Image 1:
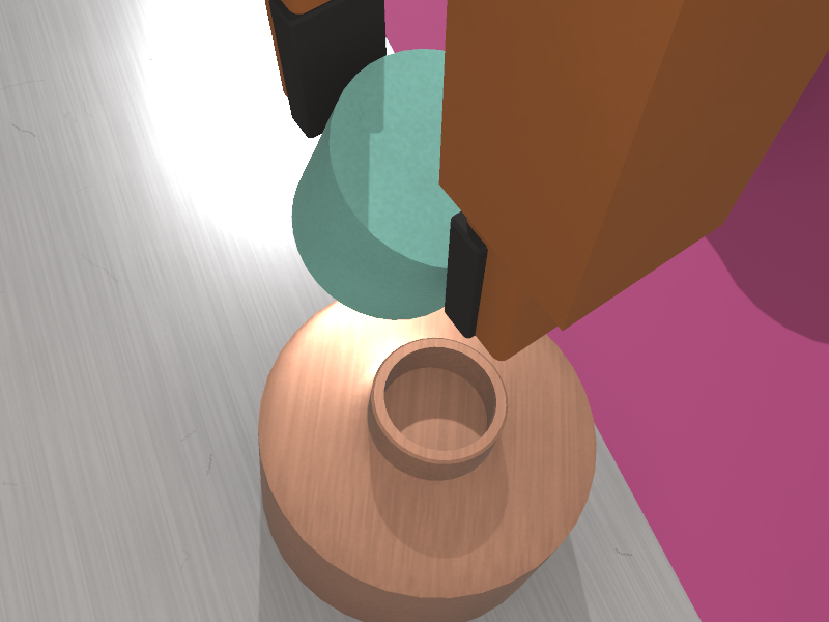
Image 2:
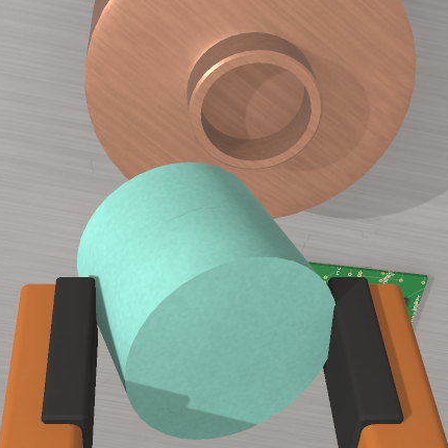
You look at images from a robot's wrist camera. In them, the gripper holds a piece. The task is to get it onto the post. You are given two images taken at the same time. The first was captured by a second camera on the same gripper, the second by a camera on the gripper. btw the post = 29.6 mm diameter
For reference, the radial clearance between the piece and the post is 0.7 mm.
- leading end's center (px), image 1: (389,225)
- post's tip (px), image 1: (440,397)
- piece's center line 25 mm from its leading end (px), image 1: (436,167)
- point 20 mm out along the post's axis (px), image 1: (456,353)
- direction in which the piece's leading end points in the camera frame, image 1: [-0.31, 0.26, 0.91]
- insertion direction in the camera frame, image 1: [-0.13, 0.51, 0.85]
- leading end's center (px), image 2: (170,246)
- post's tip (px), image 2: (255,113)
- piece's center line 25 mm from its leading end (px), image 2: (223,335)
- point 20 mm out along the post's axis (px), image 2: (266,159)
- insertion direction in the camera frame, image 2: [0.00, -0.48, 0.88]
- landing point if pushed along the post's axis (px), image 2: (166,134)
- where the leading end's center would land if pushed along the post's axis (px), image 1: (368,338)
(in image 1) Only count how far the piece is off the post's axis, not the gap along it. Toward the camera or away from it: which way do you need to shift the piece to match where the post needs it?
Toward
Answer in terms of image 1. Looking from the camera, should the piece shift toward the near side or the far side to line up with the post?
Near side
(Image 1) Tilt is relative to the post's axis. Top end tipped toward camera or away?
toward
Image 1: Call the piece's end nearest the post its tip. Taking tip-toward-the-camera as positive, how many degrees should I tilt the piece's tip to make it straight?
12 degrees
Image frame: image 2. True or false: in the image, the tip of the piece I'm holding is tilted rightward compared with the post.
False
